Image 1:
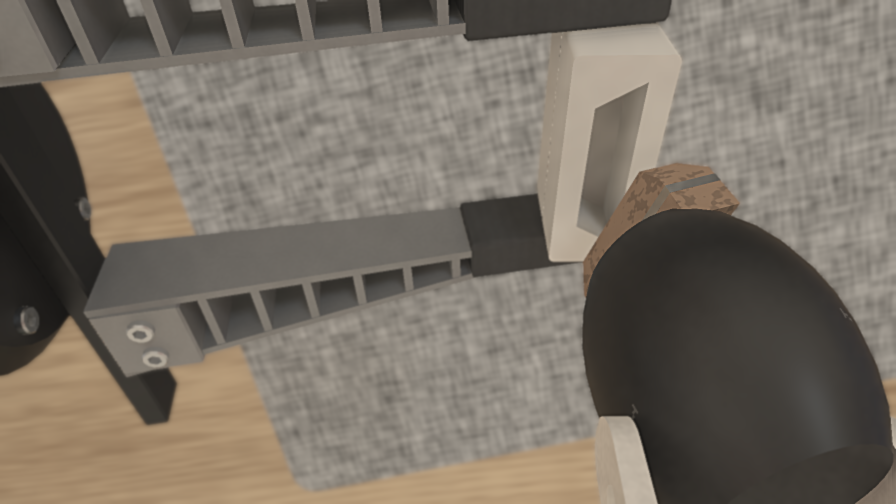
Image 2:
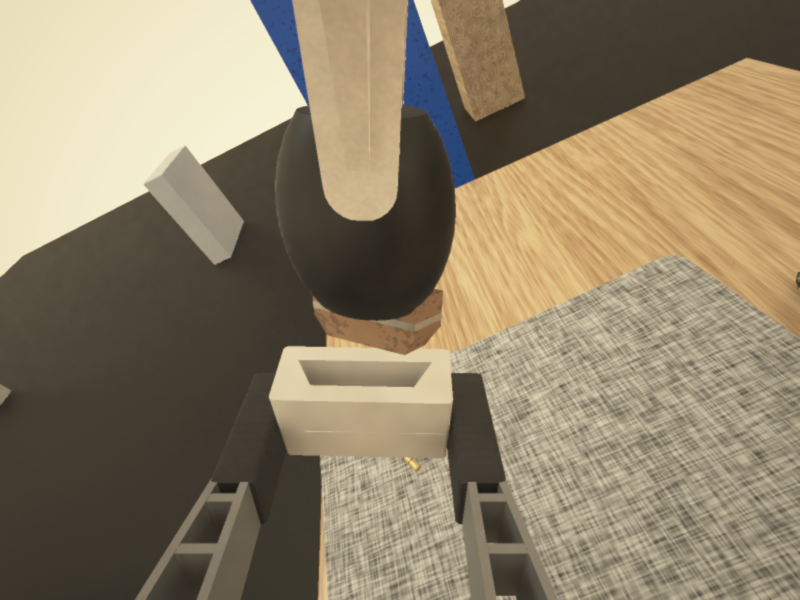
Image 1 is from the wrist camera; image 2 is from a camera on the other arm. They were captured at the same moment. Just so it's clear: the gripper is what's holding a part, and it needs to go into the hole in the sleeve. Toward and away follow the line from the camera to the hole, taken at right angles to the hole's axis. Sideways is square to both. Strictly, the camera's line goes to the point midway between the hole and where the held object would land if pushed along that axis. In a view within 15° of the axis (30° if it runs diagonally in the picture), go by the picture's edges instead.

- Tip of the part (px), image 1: [622, 221]
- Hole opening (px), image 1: [607, 172]
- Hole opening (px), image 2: [363, 373]
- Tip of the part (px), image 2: [369, 338]
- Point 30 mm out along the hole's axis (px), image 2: [354, 272]
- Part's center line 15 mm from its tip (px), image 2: [367, 279]
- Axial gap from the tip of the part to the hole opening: 11.1 mm
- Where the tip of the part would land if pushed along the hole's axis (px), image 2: [372, 371]
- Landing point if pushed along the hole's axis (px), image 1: [609, 181]

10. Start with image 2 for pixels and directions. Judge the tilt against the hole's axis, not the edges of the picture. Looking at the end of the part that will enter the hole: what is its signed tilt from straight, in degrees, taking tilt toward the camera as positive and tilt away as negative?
10°

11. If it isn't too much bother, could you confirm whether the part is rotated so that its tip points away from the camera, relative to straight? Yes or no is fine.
No

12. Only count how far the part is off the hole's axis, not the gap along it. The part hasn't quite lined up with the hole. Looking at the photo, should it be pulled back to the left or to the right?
It should be pulled back to the left.

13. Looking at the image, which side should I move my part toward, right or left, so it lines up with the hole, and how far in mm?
Left, 2.1 mm

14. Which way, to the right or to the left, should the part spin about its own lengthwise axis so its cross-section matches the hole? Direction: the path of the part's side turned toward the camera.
Right

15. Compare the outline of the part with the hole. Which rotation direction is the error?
Clockwise

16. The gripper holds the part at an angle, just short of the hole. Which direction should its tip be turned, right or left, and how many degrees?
Right, 2 degrees

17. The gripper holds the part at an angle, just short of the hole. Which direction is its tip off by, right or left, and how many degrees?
Left, 2 degrees
